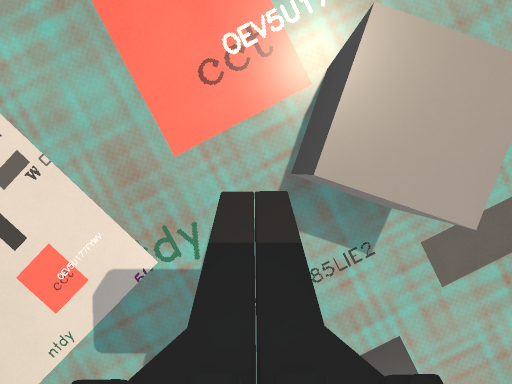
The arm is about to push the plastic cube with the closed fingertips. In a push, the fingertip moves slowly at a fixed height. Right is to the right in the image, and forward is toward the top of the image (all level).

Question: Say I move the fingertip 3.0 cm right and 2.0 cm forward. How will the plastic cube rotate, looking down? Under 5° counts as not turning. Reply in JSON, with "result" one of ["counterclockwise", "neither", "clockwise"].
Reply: {"result": "clockwise"}
